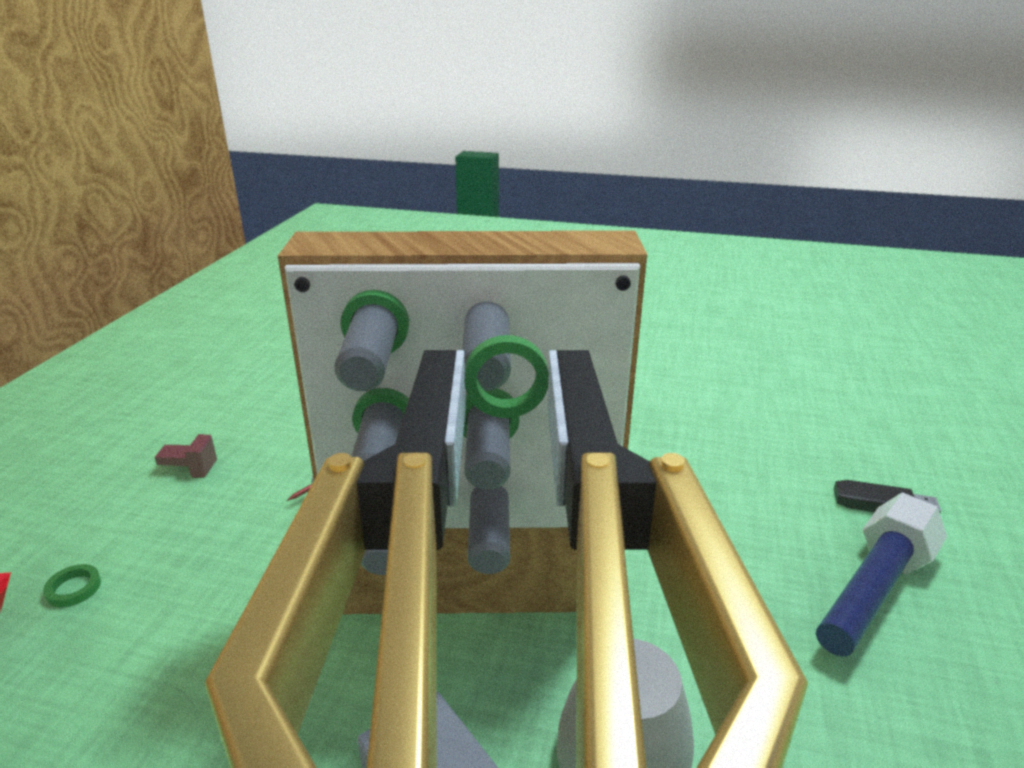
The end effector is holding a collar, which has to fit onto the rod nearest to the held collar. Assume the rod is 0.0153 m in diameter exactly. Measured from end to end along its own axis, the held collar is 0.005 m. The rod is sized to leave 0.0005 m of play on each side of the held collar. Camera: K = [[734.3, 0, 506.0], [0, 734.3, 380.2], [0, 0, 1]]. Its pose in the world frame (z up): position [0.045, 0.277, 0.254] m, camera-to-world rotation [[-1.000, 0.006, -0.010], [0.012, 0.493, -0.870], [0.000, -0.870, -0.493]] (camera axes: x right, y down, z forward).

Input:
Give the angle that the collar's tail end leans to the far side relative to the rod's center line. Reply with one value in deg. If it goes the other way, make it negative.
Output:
-3

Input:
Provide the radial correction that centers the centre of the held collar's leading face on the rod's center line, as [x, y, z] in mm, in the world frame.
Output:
[6.0, 0.0, -9.4]

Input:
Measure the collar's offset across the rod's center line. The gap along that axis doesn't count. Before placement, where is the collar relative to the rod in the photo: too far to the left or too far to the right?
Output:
It's too far to the right.

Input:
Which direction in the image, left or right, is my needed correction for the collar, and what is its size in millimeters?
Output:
Left, 5.9 mm

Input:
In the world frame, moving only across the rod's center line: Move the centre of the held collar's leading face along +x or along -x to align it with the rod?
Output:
+x

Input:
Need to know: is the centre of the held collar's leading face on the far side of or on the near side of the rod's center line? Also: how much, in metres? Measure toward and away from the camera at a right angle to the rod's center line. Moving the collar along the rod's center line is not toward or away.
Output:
Near side, 0.0095 m

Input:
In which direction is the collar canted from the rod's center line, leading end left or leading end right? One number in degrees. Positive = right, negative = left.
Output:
-1

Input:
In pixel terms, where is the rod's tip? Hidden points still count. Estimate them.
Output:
(485, 372)

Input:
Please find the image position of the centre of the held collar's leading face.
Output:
(506, 373)

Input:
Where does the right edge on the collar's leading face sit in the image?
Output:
(547, 372)

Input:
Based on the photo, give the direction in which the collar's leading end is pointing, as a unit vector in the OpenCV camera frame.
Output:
[-0.03, -0.45, 0.89]

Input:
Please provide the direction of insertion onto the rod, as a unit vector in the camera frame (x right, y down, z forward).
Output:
[-0.01, -0.49, 0.87]

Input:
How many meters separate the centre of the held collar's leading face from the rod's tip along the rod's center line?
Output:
0.0177 m

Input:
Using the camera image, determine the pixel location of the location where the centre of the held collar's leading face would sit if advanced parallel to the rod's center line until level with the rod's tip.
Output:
(505, 344)
